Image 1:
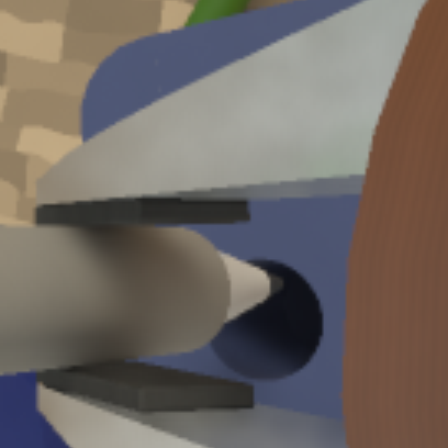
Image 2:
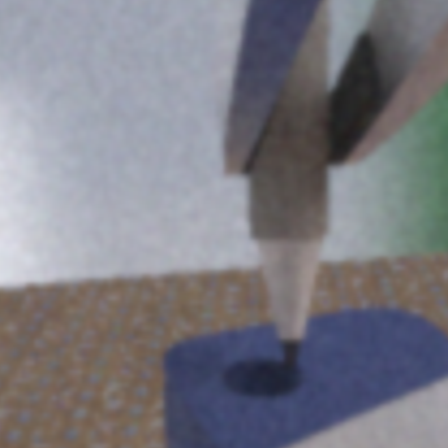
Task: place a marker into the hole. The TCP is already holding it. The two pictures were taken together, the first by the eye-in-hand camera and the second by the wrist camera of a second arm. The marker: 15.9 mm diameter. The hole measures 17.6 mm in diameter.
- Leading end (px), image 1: (278,283)

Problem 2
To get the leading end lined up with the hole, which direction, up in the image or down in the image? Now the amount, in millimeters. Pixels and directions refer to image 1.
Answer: Down, 4.7 mm
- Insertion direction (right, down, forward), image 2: [0.07, 0.86, 0.51]
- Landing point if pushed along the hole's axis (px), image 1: (285,283)

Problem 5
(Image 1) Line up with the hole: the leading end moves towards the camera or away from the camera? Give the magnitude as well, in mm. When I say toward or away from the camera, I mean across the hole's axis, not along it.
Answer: Away, 4.3 mm
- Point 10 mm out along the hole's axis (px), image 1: (239,323)
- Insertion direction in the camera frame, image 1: [0.54, 0.07, 0.84]
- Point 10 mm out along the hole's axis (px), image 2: (263,334)
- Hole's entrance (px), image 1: (261,319)
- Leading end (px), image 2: (291,369)
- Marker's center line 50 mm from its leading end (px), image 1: (73,295)
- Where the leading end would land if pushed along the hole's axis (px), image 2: (291,382)
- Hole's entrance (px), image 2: (262,377)

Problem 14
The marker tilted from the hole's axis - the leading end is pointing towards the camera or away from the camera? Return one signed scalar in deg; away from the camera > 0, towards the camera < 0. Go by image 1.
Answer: -10
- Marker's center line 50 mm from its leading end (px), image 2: (287,120)

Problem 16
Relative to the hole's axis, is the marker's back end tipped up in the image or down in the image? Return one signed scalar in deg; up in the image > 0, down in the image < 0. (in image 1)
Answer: 2

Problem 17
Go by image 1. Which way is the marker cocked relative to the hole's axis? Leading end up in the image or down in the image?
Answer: Down
